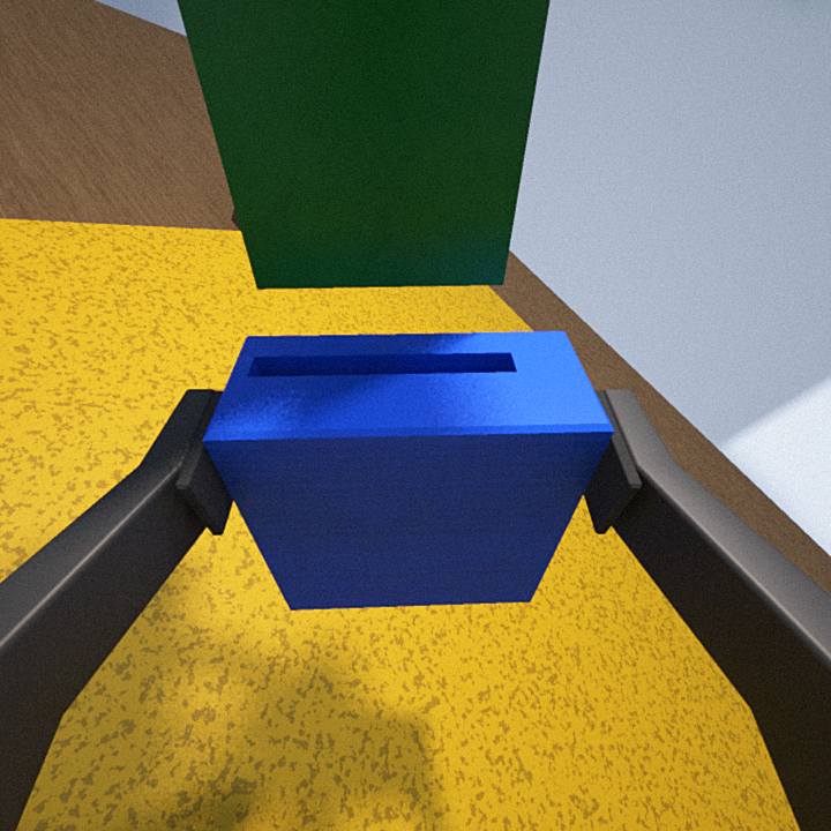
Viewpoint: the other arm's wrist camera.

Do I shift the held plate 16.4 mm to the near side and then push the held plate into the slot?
Yes. It's already straight, so go ahead.
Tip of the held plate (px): [381, 282]
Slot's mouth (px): [383, 364]
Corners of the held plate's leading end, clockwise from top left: [262, 278], [499, 275], [503, 285], [257, 290]
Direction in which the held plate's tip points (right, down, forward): [-0.01, 0.71, 0.71]
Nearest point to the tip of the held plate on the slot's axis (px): [381, 324]
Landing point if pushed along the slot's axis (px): [383, 320]
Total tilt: 0.0°
